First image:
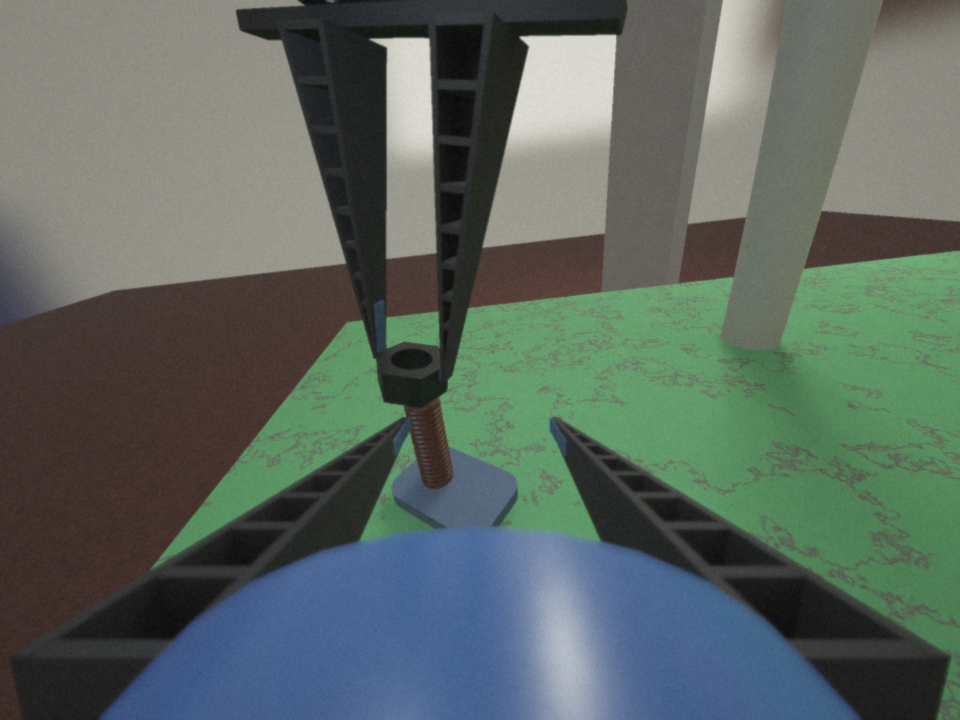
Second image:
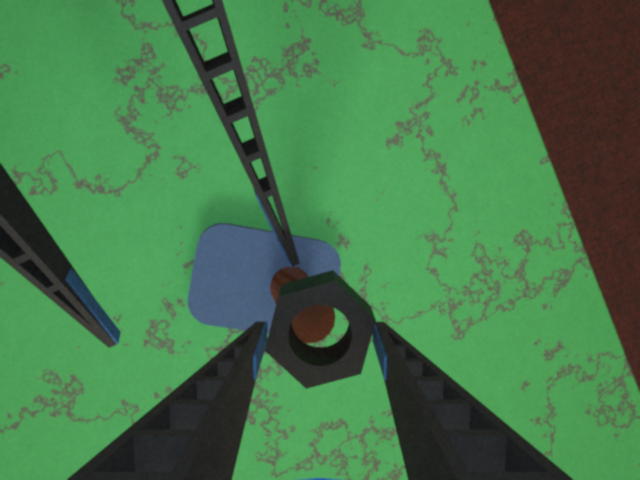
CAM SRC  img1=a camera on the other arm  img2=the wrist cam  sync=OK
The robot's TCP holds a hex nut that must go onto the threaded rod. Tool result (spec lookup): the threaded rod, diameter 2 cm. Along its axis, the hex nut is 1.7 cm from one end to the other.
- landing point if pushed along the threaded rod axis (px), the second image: [315, 312]
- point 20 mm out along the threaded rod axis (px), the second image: [320, 336]

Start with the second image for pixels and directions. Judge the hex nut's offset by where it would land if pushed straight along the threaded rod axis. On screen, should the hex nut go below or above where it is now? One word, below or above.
below

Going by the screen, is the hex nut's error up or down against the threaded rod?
The error is up on the screen.
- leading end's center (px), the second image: [320, 319]
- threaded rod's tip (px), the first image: [421, 399]

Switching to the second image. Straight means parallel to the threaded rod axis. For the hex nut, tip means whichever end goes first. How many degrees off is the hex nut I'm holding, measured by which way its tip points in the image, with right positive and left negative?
11°

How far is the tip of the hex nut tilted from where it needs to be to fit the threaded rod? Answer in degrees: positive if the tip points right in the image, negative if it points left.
+11°
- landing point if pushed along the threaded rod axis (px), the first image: [415, 402]
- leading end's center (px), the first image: [412, 386]
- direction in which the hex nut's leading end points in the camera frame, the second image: [0.00, -0.15, 0.99]
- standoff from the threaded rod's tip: 9.4 mm

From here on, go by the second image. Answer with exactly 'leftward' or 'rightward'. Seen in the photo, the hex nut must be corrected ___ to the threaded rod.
leftward
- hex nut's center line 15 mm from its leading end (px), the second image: [320, 333]
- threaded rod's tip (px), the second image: [310, 319]

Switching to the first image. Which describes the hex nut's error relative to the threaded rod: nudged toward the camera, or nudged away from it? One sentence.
It's nudged toward the camera.

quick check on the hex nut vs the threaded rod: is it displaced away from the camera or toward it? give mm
toward the camera, 0.8 mm
